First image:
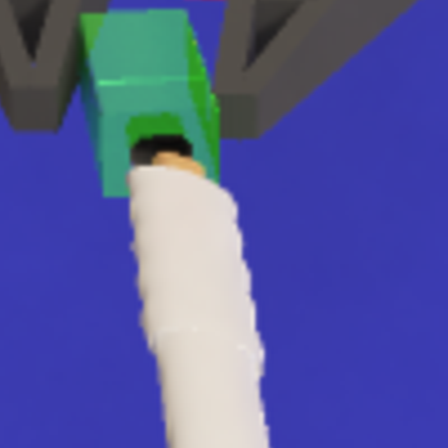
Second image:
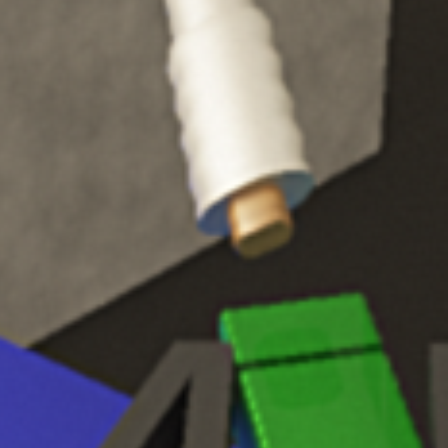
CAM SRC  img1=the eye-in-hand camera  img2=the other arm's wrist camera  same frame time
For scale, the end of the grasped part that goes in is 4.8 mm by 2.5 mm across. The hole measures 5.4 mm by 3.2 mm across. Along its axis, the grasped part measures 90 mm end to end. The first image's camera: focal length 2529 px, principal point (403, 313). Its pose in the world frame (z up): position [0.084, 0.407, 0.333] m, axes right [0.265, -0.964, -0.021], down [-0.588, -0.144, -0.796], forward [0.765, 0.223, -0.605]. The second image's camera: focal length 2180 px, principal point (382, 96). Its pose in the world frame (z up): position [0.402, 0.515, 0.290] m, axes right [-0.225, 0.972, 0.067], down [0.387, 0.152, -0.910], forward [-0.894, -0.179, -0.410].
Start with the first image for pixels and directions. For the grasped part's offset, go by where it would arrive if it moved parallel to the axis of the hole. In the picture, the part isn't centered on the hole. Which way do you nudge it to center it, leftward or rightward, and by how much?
Leftward, 1.0 mm
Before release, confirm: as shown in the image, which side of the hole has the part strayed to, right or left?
Right
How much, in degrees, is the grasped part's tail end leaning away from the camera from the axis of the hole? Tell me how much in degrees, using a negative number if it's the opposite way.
-0.8
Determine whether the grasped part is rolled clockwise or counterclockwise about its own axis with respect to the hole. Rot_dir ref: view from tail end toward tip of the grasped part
clockwise
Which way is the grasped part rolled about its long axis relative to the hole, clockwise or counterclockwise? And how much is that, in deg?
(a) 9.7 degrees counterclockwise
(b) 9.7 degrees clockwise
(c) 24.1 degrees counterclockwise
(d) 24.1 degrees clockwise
d
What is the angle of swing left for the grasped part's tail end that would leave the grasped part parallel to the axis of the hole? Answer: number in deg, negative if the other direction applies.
-3.6
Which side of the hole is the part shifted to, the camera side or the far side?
The camera side, 3.2 mm.
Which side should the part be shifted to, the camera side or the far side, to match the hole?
The far side, 3.2 mm.
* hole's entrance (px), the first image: (161, 152)
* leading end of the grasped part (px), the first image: (177, 168)
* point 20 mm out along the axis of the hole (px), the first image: (190, 256)
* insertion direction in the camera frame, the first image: [-0.21, -0.49, 0.84]
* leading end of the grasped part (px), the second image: (264, 238)
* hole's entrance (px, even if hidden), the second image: (292, 348)
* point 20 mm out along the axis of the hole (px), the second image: (243, 201)
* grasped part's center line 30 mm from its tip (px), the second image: (220, 47)
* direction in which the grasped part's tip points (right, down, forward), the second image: [0.18, 0.52, -0.84]
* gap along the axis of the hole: 9.8 mm
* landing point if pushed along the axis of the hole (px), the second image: (289, 313)
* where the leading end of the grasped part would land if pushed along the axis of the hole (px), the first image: (163, 119)
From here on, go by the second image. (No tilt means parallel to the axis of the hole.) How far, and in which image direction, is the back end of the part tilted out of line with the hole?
3.5° to the right
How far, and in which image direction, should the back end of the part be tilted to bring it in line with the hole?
3.5° to the left
